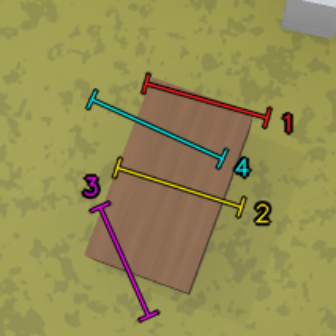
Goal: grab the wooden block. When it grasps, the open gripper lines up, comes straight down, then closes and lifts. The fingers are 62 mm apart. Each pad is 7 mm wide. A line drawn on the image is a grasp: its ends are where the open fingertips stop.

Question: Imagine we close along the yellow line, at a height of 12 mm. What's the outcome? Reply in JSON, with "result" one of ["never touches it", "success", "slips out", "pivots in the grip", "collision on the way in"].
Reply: {"result": "success"}
